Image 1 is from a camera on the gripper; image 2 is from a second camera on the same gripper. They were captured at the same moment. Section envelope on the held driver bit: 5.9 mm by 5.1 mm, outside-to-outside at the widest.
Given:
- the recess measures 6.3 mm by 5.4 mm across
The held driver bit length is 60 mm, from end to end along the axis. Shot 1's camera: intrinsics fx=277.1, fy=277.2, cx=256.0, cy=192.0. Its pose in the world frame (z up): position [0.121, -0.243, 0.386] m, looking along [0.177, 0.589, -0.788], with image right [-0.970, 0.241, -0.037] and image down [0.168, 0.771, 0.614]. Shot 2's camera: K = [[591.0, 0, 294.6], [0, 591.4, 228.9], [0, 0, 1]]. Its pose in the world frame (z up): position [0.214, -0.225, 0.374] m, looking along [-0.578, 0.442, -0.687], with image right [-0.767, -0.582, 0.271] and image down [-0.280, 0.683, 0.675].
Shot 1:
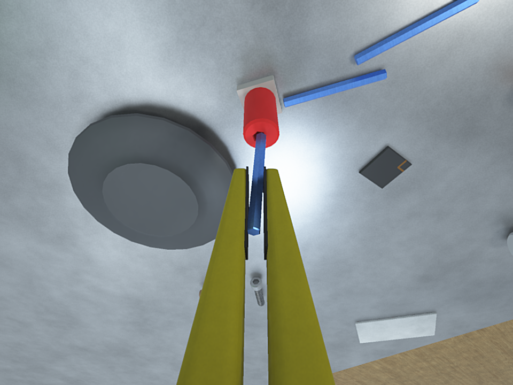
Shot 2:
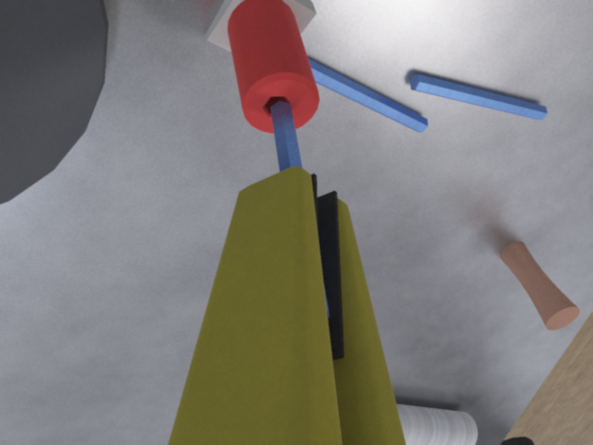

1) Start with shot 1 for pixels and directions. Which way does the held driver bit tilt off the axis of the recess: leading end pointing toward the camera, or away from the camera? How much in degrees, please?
Toward, 1°
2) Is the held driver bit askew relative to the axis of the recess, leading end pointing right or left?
Right
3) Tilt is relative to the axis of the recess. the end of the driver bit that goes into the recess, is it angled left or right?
right
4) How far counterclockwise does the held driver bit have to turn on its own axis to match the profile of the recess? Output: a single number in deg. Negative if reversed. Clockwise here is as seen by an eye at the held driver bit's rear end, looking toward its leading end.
17
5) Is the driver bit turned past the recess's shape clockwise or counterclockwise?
clockwise
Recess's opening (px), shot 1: [259, 136]
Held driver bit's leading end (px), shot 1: [261, 136]
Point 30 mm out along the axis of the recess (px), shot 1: [260, 175]
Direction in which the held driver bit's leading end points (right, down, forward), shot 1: [0.06, -0.74, 0.67]
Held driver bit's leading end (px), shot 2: [281, 109]
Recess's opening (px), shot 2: [276, 106]
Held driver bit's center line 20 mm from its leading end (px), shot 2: [290, 164]
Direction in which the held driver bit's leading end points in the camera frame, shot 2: [-0.12, -0.76, 0.64]
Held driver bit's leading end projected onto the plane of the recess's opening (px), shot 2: [280, 108]
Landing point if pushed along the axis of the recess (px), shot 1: [261, 136]
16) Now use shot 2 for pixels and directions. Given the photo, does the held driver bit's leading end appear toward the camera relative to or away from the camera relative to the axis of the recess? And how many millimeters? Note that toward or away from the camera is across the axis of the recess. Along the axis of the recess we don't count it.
Away, 0.9 mm
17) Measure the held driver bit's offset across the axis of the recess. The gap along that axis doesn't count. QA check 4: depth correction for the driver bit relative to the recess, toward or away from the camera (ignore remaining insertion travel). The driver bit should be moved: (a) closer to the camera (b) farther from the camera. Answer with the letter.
a
